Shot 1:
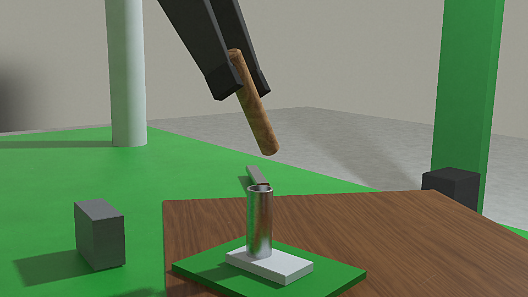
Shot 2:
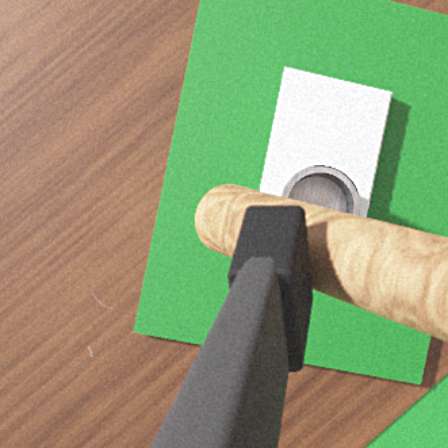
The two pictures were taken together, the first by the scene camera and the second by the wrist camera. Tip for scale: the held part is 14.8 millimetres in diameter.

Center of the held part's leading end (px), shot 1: [271, 151]
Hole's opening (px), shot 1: [260, 188]
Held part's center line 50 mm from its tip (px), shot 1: [248, 96]
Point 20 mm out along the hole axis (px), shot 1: [260, 161]
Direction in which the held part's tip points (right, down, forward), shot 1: [0.33, 0.79, 0.52]
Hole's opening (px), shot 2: [320, 205]
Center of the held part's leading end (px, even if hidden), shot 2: [224, 217]
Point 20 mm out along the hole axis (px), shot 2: [325, 204]
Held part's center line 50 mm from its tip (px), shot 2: [353, 259]
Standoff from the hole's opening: 24 mm
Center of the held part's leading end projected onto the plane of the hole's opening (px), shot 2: [229, 217]
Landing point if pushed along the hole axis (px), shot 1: [270, 181]

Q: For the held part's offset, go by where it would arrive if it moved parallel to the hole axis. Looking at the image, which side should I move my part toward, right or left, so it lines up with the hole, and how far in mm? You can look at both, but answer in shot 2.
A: Right, 22 mm

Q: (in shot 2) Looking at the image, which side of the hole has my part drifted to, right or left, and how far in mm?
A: Left, 22 mm

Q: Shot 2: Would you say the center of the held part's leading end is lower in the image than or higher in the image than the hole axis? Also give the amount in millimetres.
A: Lower, 3 mm

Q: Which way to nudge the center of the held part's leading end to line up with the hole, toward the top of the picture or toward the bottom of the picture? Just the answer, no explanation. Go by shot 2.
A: Up

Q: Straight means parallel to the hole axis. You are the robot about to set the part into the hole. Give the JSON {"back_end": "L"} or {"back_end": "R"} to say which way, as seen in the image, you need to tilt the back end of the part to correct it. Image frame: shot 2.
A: {"back_end": "L"}

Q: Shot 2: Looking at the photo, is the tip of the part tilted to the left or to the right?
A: To the left.

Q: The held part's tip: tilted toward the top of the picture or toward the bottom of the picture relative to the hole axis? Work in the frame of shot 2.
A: Up

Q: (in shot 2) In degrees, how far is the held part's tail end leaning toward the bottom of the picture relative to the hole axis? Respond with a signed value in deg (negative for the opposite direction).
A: 8
